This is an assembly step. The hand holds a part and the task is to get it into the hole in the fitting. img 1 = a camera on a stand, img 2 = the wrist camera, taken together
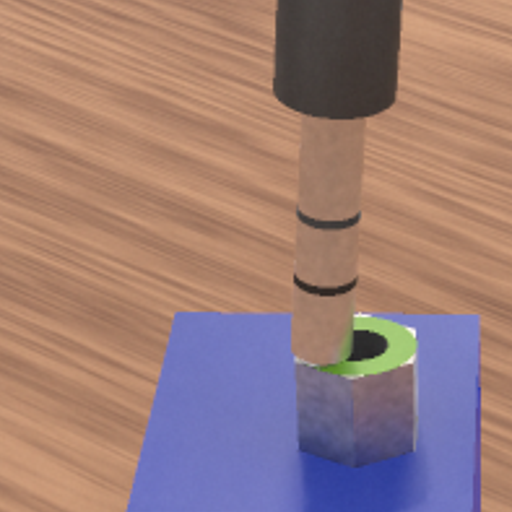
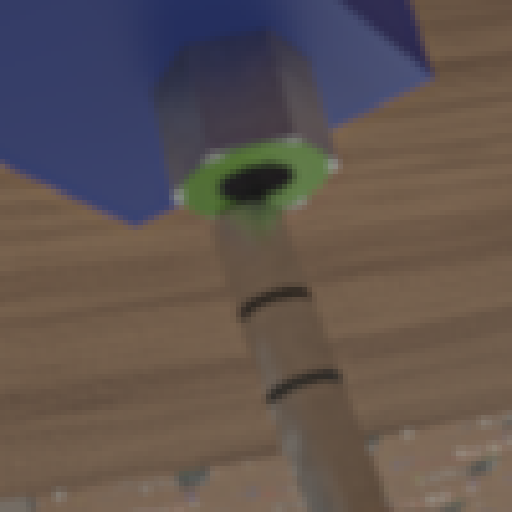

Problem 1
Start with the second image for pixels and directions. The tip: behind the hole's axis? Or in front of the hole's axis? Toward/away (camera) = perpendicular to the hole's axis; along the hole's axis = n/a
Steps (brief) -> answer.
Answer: The second image: tip at [241, 211], hole at [256, 181]
The first image: tip at [321, 356], hole at [356, 345]
Let g be the gap along the axis, d the offset away from the second image's camera, and s the offset to the right in the second image
s ≈ -1.7 mm
In the second image it looks 2.2 mm out along the axis: 0.89 g + 0.45 d = 2.2
In the first image it looks -1.0 mm out along the axis: 0.87 g - 0.42 d - 0.25 s = -1.0
Solving: g = 0.4 mm, d = 4.2 mm
Answer: Behind

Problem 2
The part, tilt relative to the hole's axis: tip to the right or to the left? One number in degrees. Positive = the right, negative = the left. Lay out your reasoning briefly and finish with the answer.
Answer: Tip at [241, 211]
20 mm back along its center line: [318, 426]
If it were straight, that would be at [297, 433]
The difference has a component of 22.0 px to the right
At about 12.72 px/mm, that's 22.0 / 12.72 = 1.7 mm
Its tail end leans asin(1.7 / 20) = 5° that way, so its tip points to the left
Answer: -5
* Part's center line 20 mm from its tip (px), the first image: [330, 183]
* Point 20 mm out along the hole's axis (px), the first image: [351, 170]
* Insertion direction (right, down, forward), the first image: [-0.01, 0.87, 0.49]
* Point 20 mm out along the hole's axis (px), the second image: [313, 408]
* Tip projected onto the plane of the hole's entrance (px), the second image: [241, 208]
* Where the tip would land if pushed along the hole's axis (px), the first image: [321, 359]

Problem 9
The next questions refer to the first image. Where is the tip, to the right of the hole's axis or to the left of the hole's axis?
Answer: Left

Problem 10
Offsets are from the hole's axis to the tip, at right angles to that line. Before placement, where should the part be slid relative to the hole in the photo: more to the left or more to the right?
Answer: It should be slid more to the right.
